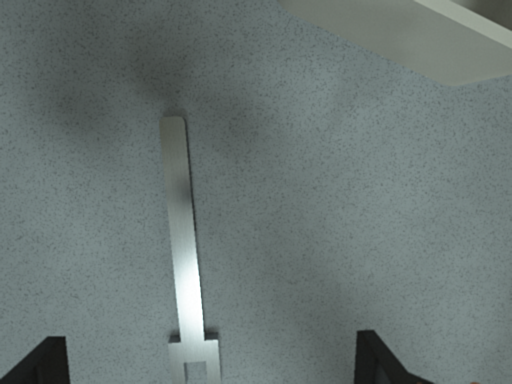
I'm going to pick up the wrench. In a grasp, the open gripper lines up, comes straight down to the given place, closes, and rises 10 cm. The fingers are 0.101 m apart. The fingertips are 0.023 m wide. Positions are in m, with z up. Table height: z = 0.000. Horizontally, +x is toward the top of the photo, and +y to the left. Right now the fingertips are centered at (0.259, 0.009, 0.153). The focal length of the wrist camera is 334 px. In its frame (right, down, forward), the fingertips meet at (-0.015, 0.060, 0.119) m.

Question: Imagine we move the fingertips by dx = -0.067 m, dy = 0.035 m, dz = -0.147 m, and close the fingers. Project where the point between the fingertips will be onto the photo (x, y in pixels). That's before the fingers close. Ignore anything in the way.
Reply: (187, 314)

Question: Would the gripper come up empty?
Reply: No

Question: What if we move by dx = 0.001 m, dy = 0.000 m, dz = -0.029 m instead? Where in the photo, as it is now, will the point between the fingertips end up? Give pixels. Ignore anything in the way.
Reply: (219, 315)

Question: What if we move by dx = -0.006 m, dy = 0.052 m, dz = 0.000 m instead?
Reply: (66, 380)
